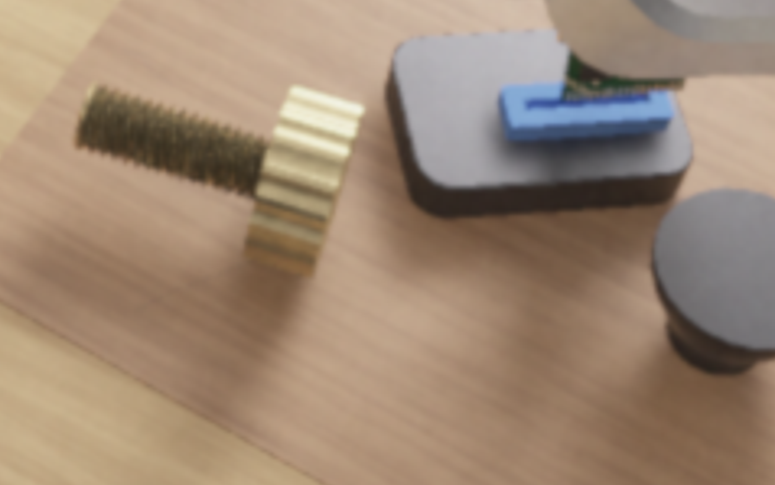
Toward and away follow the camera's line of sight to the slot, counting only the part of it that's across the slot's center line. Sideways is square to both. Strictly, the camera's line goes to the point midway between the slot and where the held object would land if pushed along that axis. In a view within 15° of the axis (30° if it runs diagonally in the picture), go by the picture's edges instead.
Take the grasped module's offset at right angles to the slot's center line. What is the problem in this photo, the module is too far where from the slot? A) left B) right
B

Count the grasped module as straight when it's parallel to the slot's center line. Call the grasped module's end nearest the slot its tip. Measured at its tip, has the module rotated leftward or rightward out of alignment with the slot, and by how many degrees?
Rightward, 4.7°

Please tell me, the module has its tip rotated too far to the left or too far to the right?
Too far to the right.

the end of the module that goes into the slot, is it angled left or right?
right
